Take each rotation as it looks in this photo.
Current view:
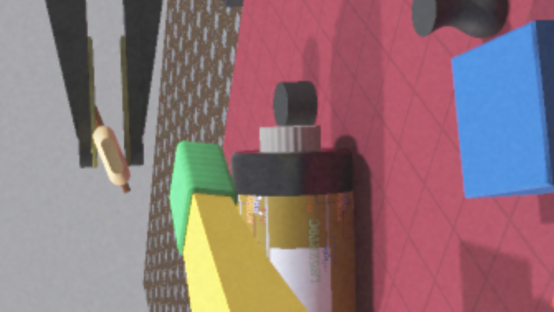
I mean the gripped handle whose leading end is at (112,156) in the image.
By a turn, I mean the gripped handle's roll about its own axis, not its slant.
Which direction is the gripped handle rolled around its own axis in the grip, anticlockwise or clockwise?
Anticlockwise
